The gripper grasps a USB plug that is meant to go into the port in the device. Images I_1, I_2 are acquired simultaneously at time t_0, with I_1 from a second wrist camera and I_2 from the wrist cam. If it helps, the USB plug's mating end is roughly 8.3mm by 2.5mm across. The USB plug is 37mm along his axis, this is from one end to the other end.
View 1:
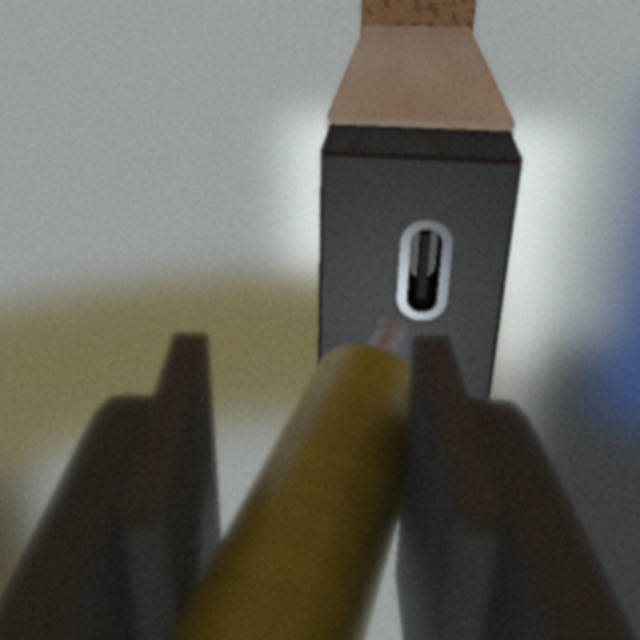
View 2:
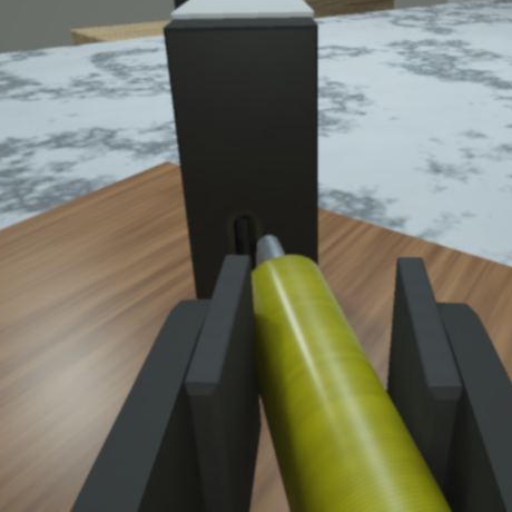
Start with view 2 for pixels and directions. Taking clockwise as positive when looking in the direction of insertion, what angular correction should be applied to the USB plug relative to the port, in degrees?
-3°
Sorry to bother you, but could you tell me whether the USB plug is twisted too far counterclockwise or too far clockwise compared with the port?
Clockwise
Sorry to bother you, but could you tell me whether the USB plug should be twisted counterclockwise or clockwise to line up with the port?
Counterclockwise
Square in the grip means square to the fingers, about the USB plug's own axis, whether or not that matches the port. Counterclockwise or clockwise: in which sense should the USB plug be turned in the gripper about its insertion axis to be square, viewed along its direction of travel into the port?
Counterclockwise
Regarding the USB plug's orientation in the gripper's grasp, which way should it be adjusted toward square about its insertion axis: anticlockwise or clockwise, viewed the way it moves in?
Anticlockwise
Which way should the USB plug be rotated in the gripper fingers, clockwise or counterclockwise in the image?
Counterclockwise
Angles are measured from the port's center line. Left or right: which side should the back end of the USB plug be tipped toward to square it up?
Left
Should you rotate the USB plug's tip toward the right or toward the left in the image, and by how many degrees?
Toward the right, 11°
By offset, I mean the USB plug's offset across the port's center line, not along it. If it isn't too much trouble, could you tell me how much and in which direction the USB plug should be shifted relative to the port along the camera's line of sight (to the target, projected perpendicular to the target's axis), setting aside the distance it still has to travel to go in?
3 mm away from the camera
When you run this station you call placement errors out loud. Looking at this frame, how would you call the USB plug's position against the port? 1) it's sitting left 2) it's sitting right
2
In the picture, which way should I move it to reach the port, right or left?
left
